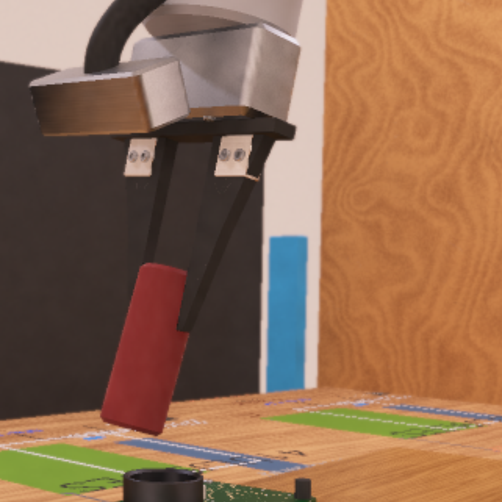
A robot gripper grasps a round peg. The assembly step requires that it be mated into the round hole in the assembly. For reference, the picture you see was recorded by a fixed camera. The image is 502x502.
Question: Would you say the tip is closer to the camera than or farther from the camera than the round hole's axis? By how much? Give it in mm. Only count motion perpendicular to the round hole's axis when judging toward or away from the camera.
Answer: Unclear from this view: probably between 6 mm closer and 9 mm farther. A closer look or another angle would help.
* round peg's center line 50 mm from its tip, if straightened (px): [131, 310]
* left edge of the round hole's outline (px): [129, 474]
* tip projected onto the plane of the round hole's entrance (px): [129, 471]
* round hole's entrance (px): [163, 475]
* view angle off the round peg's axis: 89 degrees
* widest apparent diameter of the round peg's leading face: 55 px
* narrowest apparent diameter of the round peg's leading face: 1 px
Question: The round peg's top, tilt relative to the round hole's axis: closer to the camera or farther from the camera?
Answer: farther
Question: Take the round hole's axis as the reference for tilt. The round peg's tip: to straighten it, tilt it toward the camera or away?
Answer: Away, by 8°.
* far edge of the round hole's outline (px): [162, 469]
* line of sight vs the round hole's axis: 79 degrees
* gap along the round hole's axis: 18 mm
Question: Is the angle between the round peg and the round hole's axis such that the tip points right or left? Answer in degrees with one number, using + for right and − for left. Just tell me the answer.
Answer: -14
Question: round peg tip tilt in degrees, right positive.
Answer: -14
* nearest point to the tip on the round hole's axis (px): [163, 431]
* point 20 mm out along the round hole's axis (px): [163, 427]
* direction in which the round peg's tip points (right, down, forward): [-0.26, 0.96, -0.05]
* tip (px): [129, 429]
